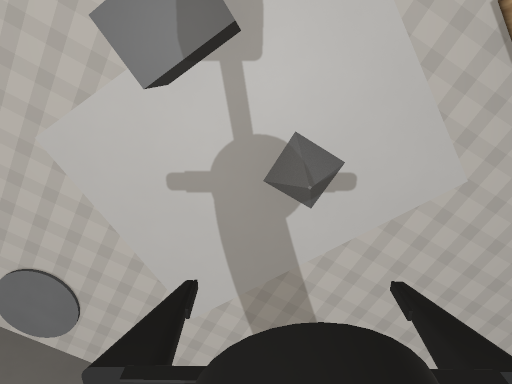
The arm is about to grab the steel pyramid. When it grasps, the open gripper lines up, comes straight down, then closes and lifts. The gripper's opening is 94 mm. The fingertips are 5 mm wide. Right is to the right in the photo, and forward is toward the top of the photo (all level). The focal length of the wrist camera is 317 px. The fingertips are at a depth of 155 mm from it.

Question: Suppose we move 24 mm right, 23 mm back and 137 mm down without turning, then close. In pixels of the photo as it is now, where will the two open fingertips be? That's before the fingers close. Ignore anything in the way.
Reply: (254, 210) and (357, 210)

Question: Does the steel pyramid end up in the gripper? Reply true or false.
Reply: false

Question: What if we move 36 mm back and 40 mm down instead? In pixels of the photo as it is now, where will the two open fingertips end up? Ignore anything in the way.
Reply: (213, 291) and (358, 292)

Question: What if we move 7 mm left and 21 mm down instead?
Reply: (192, 259) and (363, 260)

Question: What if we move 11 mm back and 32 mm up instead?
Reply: (185, 354) and (415, 357)

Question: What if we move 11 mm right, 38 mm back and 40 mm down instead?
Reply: (229, 293) and (374, 294)

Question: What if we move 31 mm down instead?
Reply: (208, 249) and (369, 250)

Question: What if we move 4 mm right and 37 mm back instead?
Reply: (210, 340) and (387, 342)

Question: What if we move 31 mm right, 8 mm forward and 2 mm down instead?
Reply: (261, 267) and (456, 268)

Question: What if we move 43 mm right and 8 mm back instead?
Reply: (284, 298) and (474, 300)
